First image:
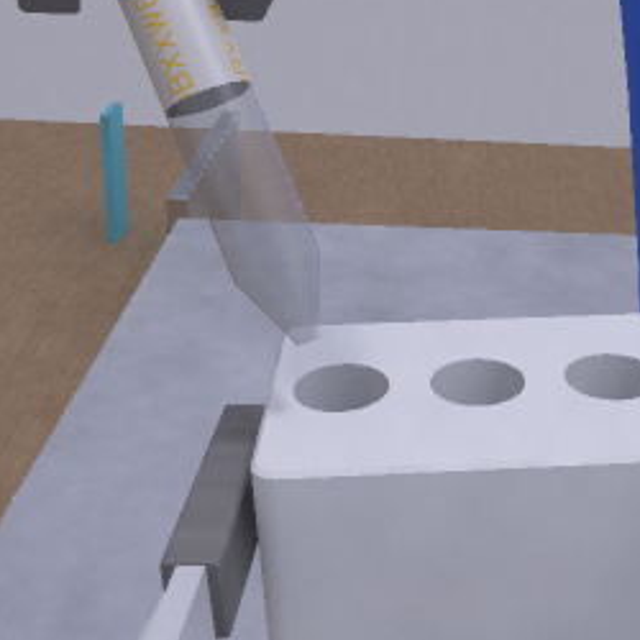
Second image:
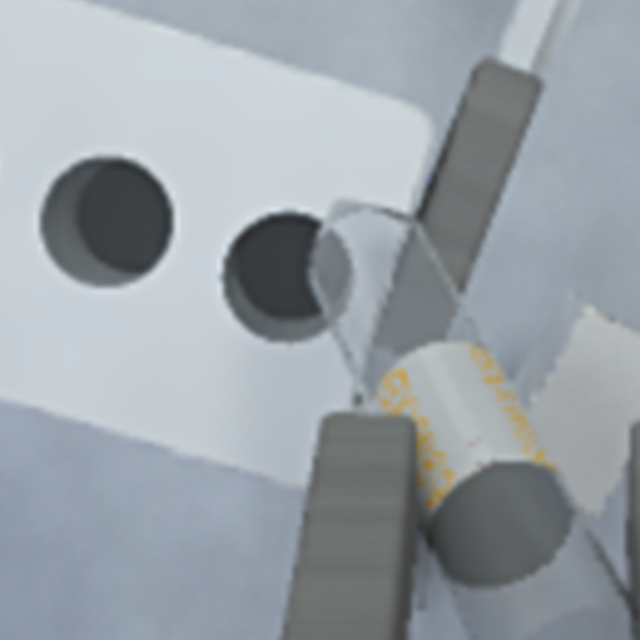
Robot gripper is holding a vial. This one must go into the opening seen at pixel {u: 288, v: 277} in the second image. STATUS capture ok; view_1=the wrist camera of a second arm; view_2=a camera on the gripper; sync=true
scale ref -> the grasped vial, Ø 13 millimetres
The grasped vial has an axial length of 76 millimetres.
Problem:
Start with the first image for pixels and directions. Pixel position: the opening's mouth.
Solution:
(341, 387)

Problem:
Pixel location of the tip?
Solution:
(308, 341)

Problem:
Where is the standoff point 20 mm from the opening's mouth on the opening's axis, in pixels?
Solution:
(334, 271)

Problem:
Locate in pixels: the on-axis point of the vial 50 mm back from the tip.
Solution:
(177, 24)

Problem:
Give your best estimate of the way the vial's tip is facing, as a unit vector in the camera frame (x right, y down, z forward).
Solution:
[0.38, 0.92, 0.00]

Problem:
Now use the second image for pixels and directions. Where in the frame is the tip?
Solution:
(343, 210)

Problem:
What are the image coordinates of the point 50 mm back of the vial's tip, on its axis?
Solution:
(477, 476)

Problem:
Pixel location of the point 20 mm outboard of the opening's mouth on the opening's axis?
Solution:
(284, 287)

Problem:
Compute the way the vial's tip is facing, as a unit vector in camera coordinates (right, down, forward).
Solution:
[-0.30, -0.42, 0.86]

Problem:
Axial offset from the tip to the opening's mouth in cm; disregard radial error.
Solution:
1.31 cm

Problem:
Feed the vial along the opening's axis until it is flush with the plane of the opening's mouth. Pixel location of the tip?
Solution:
(342, 208)

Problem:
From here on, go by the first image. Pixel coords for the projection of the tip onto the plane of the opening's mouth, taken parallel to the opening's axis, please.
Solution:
(314, 419)

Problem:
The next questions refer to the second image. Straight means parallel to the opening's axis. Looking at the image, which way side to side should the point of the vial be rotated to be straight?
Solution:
Right

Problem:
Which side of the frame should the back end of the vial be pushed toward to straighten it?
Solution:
Left

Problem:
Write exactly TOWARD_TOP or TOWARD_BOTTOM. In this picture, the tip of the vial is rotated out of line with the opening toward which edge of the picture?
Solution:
TOWARD_TOP

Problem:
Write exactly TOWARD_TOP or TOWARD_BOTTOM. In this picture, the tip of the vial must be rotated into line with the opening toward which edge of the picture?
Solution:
TOWARD_BOTTOM

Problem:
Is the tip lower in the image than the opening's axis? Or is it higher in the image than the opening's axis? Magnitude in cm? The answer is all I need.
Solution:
Higher, 0.80 cm

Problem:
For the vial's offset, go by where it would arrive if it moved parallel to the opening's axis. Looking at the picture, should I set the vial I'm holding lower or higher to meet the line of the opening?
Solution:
lower

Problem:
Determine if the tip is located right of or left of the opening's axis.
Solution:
Right

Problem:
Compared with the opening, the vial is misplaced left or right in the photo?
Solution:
Right
